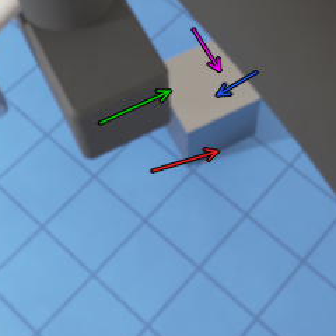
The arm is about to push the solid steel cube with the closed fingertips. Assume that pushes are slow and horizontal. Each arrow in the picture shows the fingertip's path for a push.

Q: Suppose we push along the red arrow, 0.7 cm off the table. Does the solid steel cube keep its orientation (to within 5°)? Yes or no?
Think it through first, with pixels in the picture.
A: The push goes from (152, 171) to (217, 151).
In the picture, it goes mostly right.
The center of mass is at (204, 102). Projected to the push's height, it's at (203, 116).
The push's line passes below the center of mass.
Pushing right, below the center of mass, turns it counterclockwise.
Answer: No
